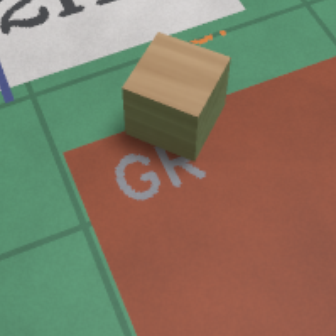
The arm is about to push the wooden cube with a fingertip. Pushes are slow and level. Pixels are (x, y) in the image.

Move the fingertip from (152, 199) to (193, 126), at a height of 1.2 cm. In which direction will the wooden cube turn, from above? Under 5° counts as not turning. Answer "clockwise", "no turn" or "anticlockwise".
anticlockwise
